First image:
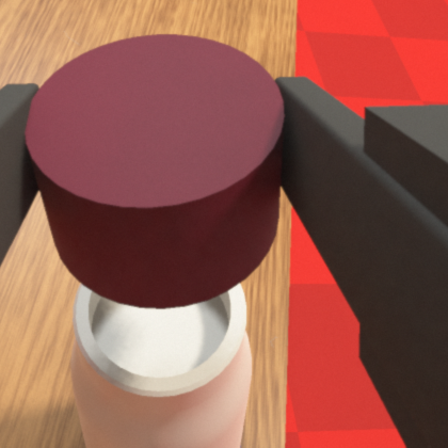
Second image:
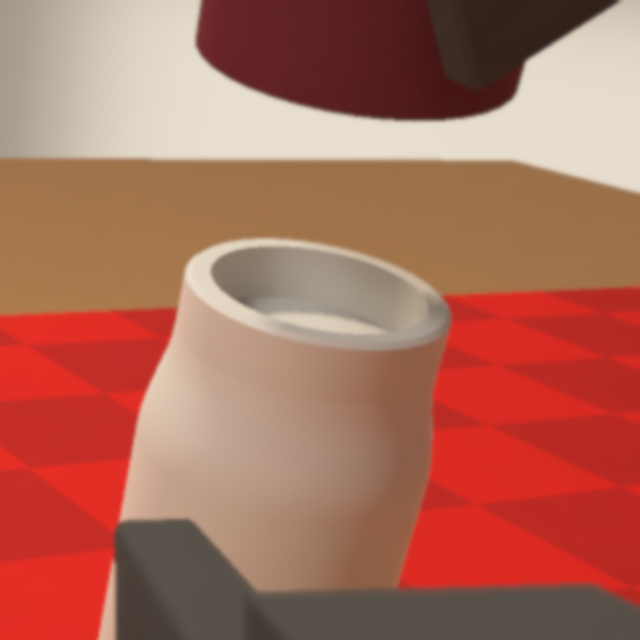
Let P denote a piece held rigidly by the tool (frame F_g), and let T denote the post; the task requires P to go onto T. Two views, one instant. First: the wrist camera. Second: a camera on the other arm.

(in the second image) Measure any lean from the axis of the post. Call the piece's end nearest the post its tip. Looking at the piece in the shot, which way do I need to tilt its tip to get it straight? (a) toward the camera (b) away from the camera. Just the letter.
a
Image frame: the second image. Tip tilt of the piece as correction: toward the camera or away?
As correction, the tip should be tilted 5° toward the camera.
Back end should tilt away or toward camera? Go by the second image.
away
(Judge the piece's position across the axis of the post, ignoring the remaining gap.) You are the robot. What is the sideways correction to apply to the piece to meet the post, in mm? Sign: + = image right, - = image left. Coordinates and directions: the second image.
+2.3 mm
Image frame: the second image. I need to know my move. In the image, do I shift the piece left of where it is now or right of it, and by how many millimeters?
Right of it, 2.3 mm
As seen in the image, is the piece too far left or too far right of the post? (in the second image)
Too far left
